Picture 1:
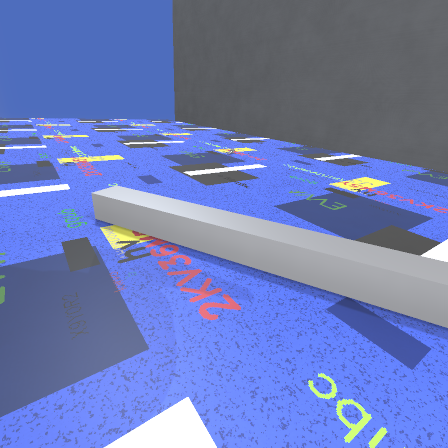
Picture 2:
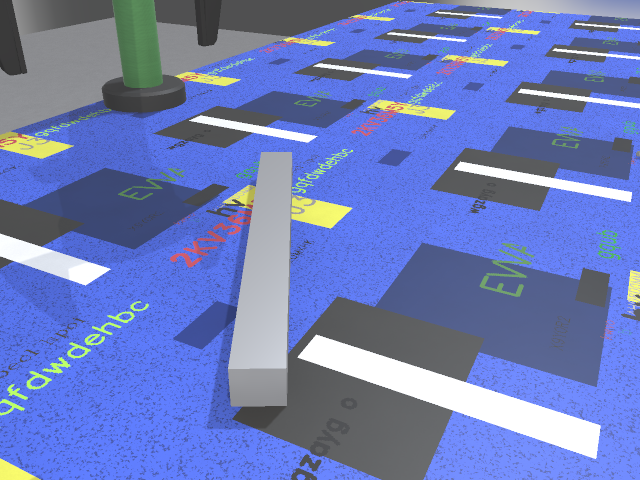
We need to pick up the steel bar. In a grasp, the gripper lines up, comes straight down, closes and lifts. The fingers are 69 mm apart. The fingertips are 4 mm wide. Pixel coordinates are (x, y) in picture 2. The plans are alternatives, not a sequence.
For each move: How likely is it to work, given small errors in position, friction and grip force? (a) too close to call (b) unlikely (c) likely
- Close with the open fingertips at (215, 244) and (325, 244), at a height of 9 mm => c
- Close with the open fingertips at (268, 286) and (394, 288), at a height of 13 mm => b
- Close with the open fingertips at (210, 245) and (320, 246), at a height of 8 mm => c
